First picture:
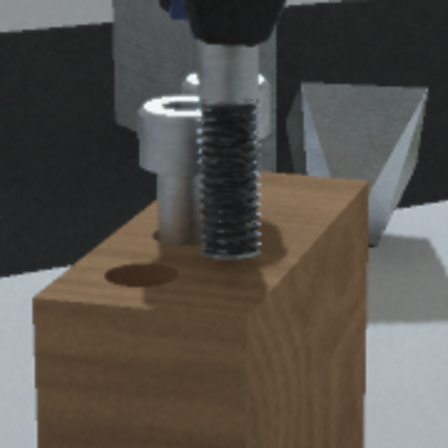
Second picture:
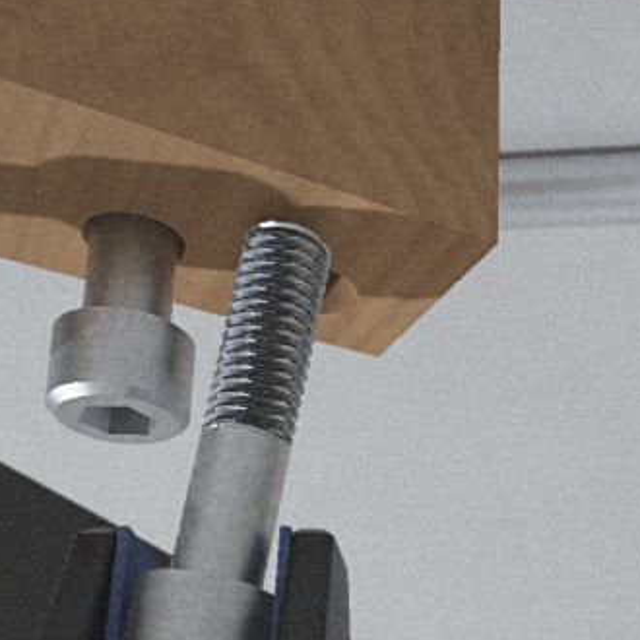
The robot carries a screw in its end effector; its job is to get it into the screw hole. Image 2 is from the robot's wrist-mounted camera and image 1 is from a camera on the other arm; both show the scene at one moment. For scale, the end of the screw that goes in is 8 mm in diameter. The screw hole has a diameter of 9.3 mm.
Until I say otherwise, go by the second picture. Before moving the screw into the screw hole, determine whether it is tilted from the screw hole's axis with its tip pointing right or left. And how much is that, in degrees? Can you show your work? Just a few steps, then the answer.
Tip at (289, 243)
30 mm back along its center line: (222, 552)
If it were straight, that would be at (272, 558)
The difference has a component of 50.0 px left
At about 12.12 px/mm, that's 50.0 / 12.12 = 4.1 mm
Its rear end leans asin(4.1 / 30) = 8° that way, so its tip points right
Answer: Right, 8°

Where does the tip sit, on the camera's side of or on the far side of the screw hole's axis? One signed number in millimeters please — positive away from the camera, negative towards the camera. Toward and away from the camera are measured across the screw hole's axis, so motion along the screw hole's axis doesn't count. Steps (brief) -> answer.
The second picture: tip at (289, 243), screw hole at (311, 291)
The first picture: tip at (230, 254), screw hole at (141, 274)
Let g be the gap along the axis, d the offset away from the second picture's camera, and s the offset to the right in the second picture
s ≈ -2.3 mm
In the second picture it looks -4.0 mm out along the axis: 0.87 g + 0.49 d = -4.0
In the first picture it looks 11.3 mm across the axis (right is positive): -1.0 d - 0.03 s = 11.3
Solving: g = 1.7 mm, d = -11.2 mm
Answer: -11.2

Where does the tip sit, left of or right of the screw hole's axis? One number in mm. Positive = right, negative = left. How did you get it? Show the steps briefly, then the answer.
Tip at (289, 243), screw hole at (311, 291)
Gap along the axis ≈ 1.7 mm
Pushed straight in, it lands at (290, 226)
Its miss has a component of 24.3 px left
Scale that way ≈ 10.68 px/mm
Offset = 24.3 / 10.68 = 2.3 mm
Answer: -2.3

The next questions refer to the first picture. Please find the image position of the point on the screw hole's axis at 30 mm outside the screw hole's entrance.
(136, 42)

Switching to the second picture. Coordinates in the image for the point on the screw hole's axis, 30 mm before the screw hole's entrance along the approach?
(297, 577)

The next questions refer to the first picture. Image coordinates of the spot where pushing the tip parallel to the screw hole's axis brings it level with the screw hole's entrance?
(230, 267)

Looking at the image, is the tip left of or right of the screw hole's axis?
Right
